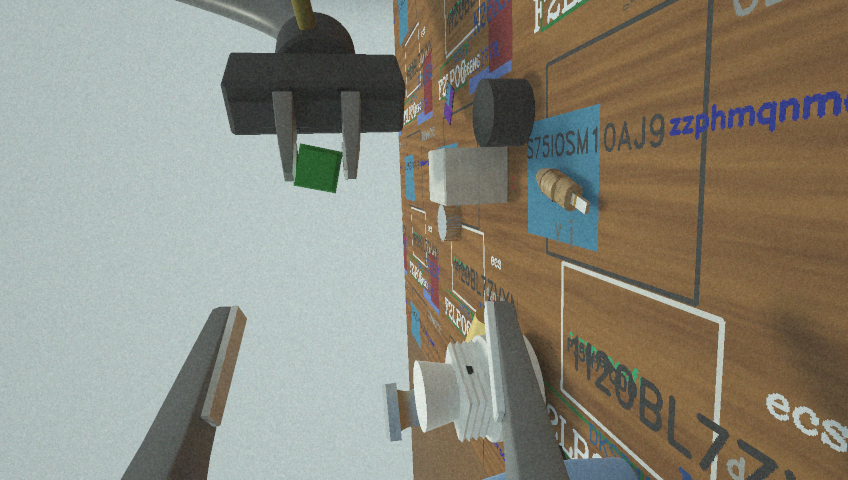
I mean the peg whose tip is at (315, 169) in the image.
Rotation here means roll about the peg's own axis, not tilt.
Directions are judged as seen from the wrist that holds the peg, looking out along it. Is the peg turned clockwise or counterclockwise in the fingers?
counterclockwise
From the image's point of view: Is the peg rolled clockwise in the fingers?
yes
